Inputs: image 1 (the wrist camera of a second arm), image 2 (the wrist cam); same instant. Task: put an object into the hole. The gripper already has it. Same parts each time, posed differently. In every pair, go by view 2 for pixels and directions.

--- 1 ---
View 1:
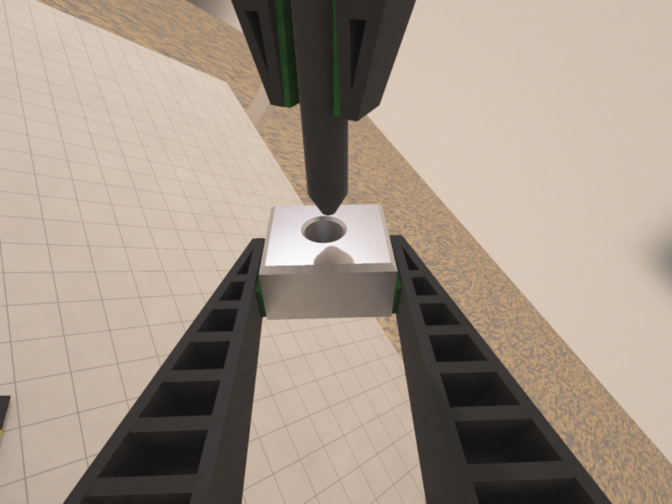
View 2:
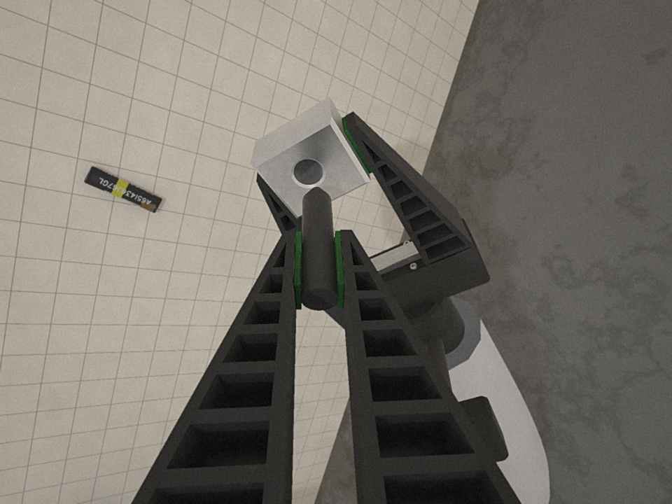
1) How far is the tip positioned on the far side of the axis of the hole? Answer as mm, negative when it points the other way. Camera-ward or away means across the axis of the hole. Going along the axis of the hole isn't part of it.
2.9
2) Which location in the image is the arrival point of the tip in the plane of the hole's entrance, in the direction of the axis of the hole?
(316, 178)

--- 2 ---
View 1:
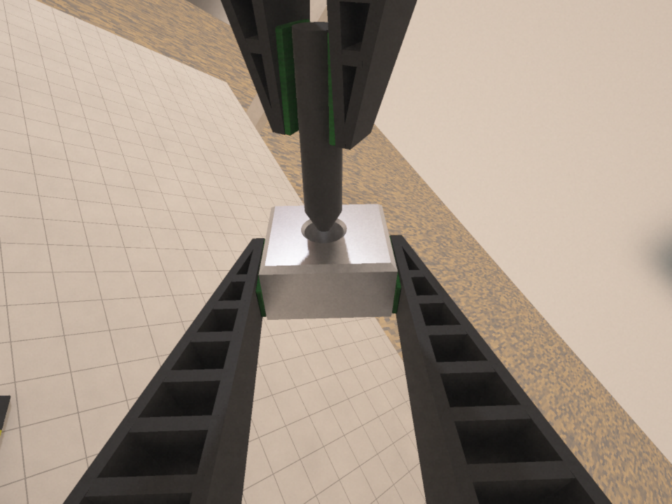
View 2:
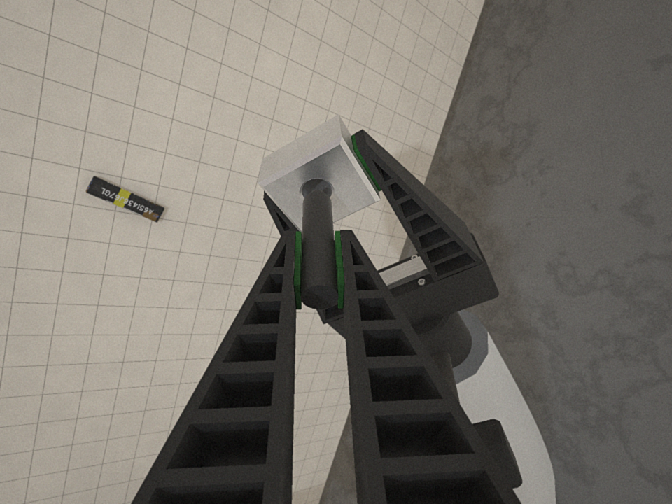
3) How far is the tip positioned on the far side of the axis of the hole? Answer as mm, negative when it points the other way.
0.0
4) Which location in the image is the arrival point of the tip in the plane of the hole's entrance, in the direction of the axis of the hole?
(317, 192)

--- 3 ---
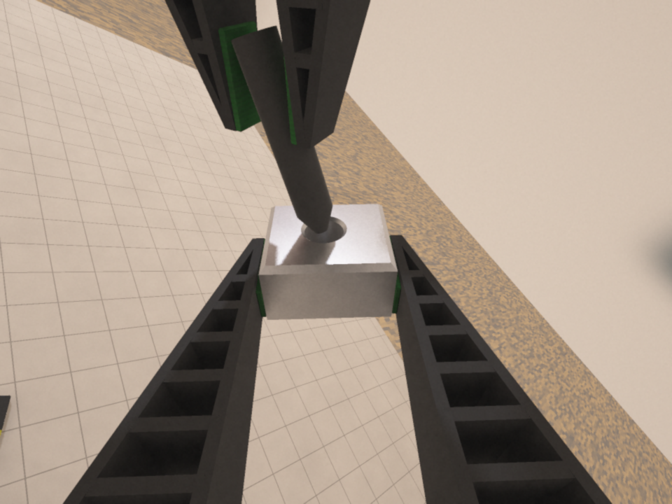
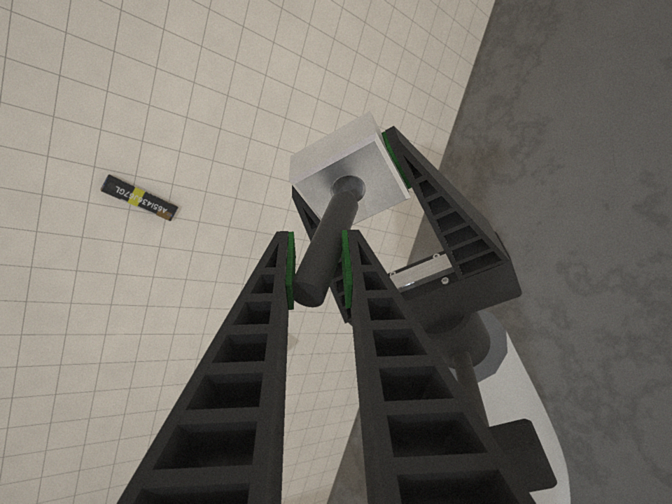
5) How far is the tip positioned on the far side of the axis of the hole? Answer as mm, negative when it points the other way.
2.2
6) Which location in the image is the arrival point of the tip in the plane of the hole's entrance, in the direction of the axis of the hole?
(348, 194)

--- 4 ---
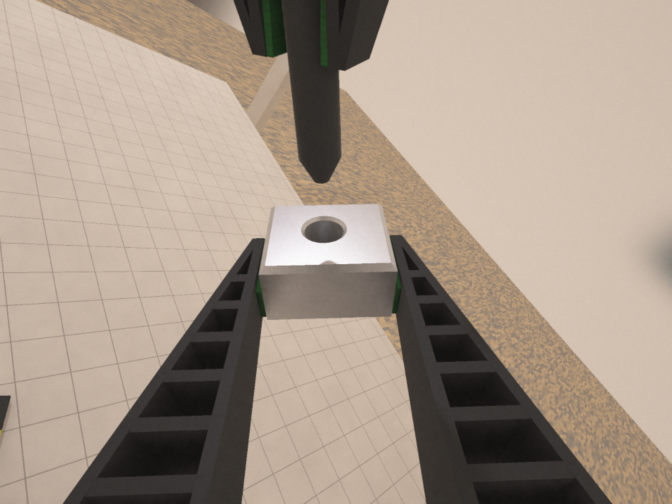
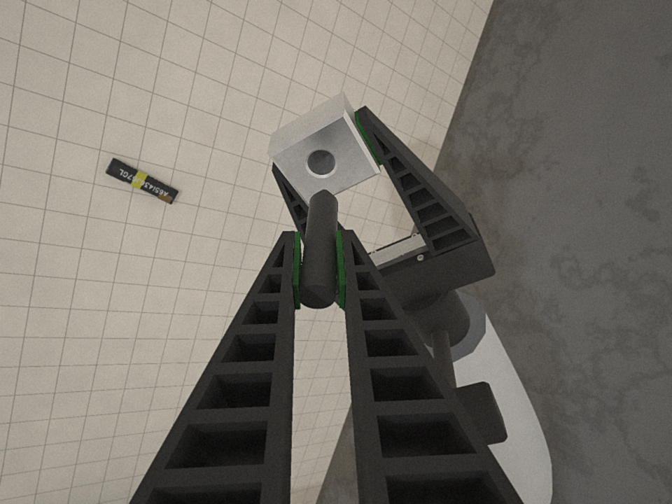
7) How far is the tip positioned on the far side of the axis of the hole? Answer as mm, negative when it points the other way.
3.3
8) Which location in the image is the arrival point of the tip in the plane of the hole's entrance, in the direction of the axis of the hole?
(324, 169)

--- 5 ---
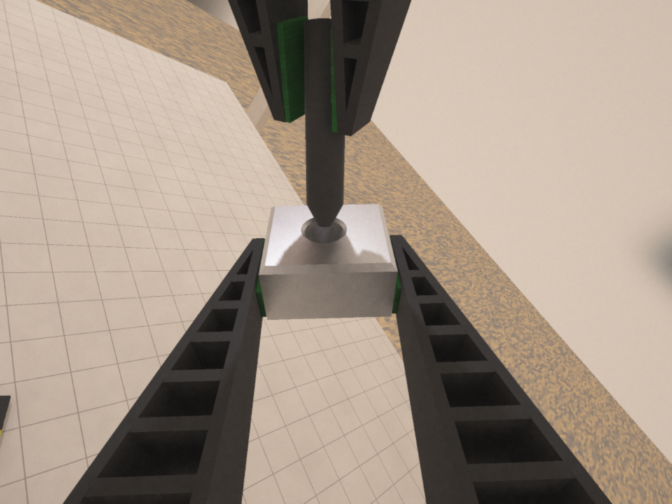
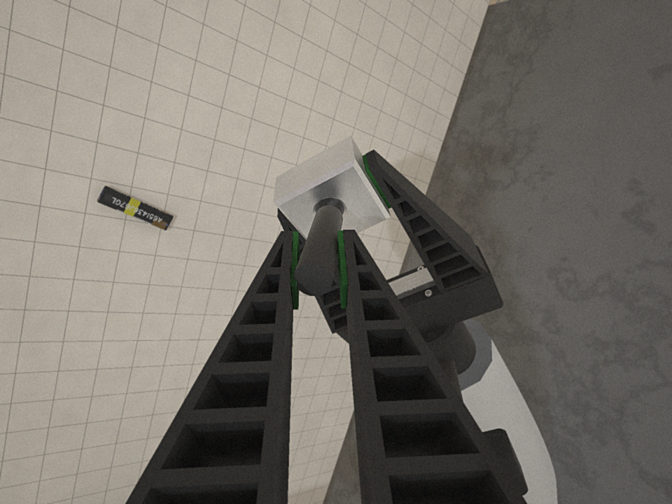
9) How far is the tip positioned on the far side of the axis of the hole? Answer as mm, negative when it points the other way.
-0.4
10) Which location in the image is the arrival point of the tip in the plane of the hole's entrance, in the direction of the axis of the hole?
(330, 210)
